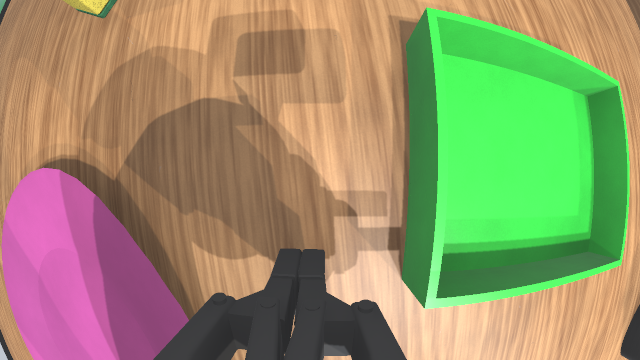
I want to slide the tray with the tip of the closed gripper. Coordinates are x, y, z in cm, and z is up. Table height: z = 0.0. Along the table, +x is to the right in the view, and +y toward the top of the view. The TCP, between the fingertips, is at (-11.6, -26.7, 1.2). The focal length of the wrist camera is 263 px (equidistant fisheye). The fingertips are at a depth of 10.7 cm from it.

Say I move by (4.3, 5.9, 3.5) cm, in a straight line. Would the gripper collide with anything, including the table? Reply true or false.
false

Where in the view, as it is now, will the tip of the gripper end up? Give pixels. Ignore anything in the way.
(436, 105)
